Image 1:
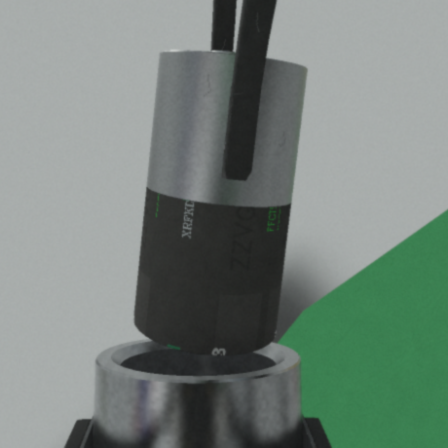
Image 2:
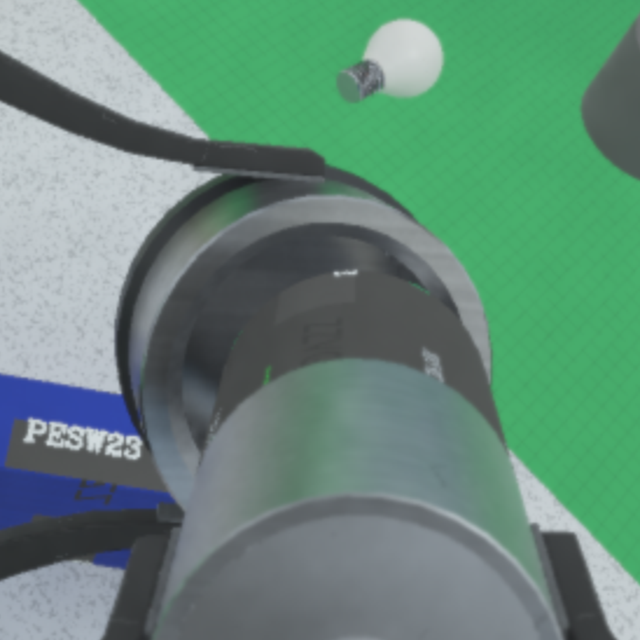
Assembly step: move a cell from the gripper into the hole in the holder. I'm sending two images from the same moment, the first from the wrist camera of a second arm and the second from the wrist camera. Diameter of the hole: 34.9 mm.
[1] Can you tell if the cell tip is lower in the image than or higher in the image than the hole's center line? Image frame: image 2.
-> Lower

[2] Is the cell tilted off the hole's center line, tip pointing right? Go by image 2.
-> Yes

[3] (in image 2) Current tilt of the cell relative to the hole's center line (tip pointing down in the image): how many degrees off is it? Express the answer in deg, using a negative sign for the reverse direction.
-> -5

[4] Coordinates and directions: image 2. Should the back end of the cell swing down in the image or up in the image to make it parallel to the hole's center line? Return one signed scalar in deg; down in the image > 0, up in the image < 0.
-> -5
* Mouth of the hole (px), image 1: (198, 354)
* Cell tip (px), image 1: (204, 324)
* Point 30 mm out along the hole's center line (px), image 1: (199, 220)
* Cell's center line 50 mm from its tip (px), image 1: (228, 109)
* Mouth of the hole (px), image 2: (322, 378)
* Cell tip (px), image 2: (354, 404)
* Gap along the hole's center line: 6.0 mm
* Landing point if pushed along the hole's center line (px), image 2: (343, 390)
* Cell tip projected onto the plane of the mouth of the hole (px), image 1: (204, 351)
